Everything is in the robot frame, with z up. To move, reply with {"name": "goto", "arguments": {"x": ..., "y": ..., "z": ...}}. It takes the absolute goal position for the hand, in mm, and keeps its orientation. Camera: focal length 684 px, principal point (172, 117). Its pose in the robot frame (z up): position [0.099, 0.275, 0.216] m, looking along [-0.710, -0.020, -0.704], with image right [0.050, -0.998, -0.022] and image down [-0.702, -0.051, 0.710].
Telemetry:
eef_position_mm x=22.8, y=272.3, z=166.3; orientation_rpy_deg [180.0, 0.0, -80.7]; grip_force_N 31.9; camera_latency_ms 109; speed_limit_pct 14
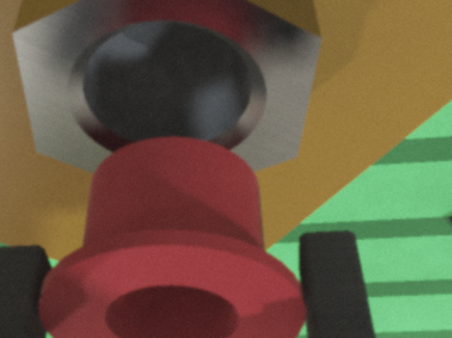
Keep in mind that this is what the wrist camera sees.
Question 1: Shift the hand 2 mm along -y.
{"name": "goto", "arguments": {"x": 22.8, "y": 270.3, "z": 166.3}}
